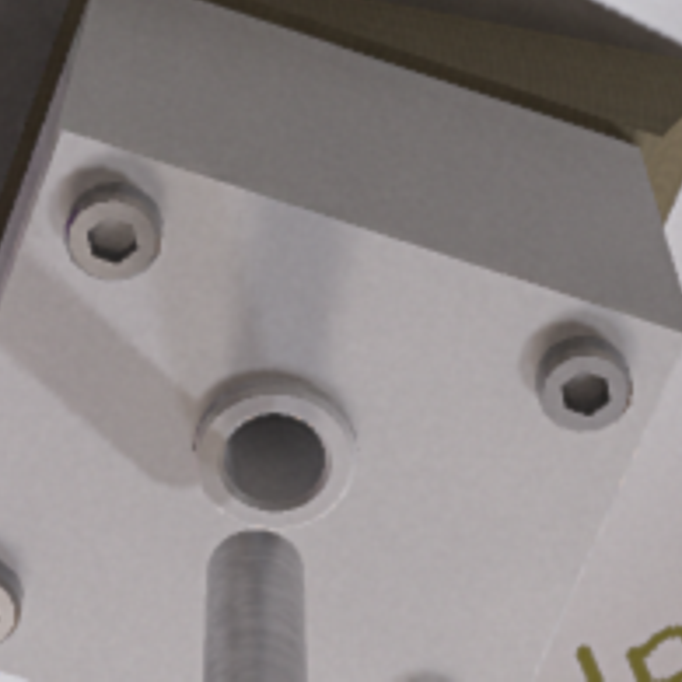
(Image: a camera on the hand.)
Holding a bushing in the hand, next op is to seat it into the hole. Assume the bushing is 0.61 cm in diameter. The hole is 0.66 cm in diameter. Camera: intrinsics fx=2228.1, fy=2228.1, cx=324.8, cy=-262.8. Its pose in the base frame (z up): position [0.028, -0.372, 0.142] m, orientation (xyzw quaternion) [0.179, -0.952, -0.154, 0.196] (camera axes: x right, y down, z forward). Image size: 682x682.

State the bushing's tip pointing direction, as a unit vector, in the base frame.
[-0.33, 0.02, -0.94]
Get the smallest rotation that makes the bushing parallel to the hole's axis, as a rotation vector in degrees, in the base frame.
[-2, 1, 1]
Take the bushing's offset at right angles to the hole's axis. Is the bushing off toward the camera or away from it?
away
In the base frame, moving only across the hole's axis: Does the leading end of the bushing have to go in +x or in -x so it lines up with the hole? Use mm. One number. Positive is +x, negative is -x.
1
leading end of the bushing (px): (255, 572)
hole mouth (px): (274, 461)
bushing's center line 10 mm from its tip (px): (255, 676)
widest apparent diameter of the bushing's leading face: 98 px
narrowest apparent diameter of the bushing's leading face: 86 px
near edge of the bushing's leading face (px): (257, 529)
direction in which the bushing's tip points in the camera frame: [-0.03, -0.23, 0.97]
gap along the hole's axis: 5 mm
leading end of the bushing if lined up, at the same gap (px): (272, 510)
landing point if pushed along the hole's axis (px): (257, 522)
